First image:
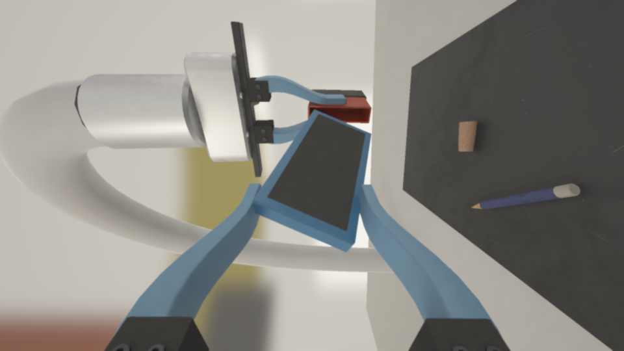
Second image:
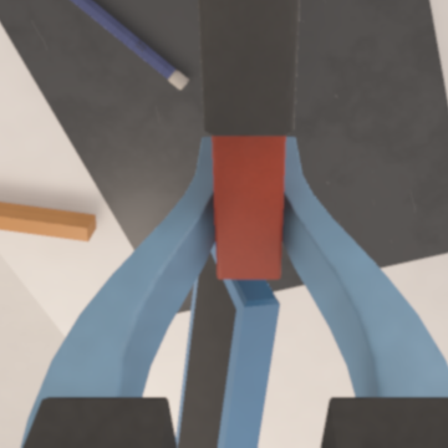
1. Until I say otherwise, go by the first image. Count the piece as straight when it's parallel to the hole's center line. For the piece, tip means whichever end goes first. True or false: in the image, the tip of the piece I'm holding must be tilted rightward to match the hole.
False
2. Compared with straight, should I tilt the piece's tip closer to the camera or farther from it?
Farther from the camera.
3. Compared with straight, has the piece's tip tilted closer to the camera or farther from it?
Closer to the camera.
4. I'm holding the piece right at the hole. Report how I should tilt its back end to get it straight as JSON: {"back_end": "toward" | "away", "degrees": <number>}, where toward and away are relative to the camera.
{"back_end": "toward", "degrees": 4}
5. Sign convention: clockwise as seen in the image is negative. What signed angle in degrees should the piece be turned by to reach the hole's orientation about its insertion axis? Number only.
18
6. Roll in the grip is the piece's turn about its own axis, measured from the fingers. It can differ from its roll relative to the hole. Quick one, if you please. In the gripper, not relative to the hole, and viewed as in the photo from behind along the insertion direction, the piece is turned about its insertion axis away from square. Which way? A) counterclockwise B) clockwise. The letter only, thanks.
B
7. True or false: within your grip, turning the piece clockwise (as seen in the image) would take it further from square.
True
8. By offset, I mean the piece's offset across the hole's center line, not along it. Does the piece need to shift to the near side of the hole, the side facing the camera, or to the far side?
near
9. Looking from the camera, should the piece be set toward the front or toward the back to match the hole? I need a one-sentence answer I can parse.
It should be set toward the front.
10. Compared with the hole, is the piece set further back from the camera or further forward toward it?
Further back
